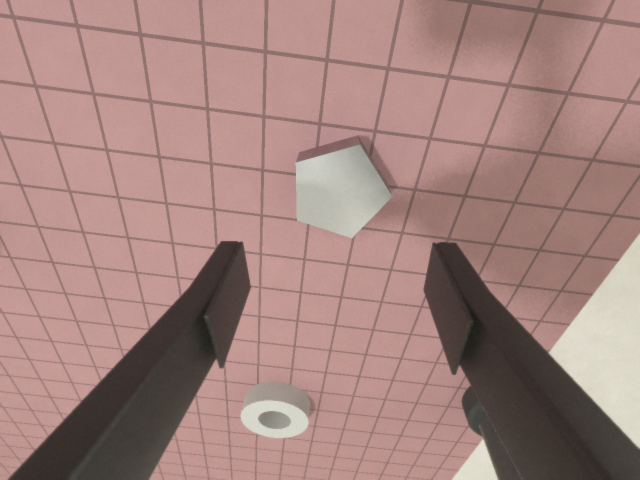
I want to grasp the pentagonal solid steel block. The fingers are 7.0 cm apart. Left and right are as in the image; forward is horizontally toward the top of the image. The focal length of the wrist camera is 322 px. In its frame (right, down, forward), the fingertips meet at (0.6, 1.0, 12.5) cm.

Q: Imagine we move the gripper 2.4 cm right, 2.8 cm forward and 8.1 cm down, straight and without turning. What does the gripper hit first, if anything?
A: The pentagonal solid steel block

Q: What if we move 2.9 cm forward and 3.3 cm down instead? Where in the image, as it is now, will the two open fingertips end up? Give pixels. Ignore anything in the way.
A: (257, 167) and (421, 166)

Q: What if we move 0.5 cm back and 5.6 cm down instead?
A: (272, 210) and (401, 211)
